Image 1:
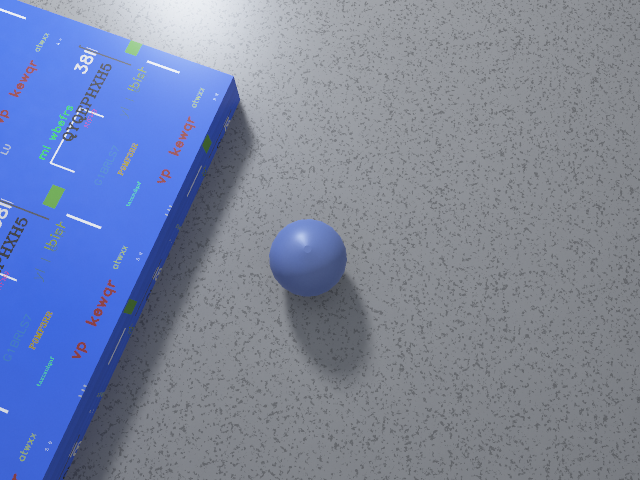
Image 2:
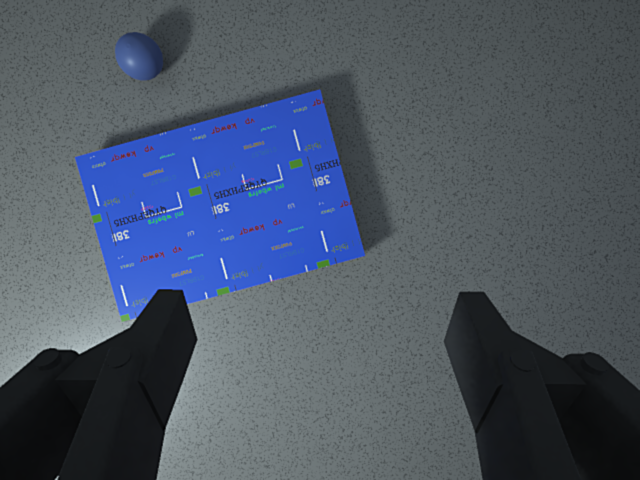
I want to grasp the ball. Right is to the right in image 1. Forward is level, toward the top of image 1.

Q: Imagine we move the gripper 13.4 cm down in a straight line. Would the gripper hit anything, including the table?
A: No.
